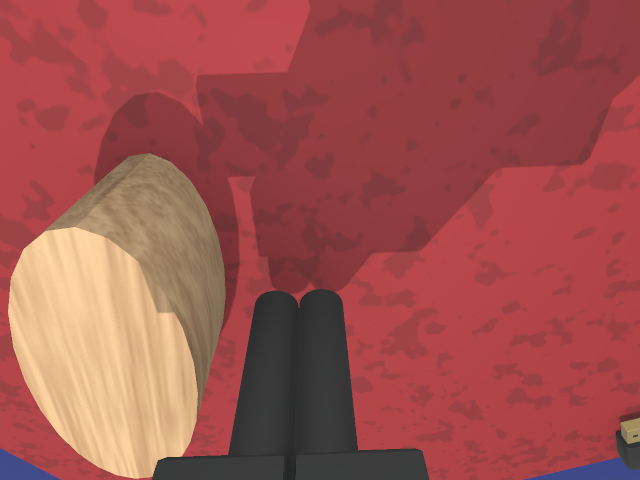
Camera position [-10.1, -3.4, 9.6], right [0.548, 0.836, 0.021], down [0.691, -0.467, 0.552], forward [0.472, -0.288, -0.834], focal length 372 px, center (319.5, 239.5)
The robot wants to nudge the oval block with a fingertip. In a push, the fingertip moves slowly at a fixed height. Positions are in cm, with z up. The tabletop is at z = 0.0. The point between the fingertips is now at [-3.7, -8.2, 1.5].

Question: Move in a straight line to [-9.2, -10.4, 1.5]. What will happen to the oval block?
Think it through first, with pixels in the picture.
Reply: The push goes from [299, 315] to [98, 219].
In the picture, it goes mostly left.
The center of mass is at [141, 331]. Projected to the push's height, it's at [146, 322].
The push's line passes above the center of mass.
Pushing left, above the center of mass, turns it counterclockwise.
Answer: It slides, and turns counterclockwise by about 40° (seen from above).

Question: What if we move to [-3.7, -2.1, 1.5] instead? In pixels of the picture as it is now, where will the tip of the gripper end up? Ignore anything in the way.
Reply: [494, 217]

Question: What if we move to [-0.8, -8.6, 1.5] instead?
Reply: [337, 370]

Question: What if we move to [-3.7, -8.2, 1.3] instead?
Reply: [299, 309]

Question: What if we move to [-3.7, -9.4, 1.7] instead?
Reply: [265, 336]

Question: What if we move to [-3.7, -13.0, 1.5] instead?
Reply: [181, 374]
